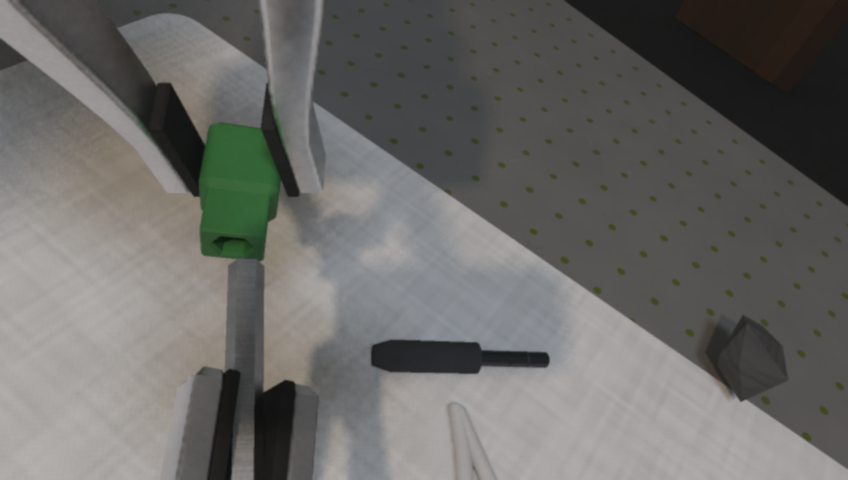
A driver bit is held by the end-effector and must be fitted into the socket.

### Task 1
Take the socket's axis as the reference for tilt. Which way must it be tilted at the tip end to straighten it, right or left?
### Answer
right
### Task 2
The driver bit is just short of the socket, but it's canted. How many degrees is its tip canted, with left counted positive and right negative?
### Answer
+5.3°
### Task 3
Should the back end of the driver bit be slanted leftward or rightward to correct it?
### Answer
It should be slanted leftward.
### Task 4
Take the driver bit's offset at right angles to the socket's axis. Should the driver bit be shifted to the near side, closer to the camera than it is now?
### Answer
Yes
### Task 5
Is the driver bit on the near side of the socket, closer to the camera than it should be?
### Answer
No
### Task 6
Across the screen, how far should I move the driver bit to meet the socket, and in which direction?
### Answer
3 mm to the left
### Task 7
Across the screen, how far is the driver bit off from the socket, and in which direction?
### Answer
3 mm to the right
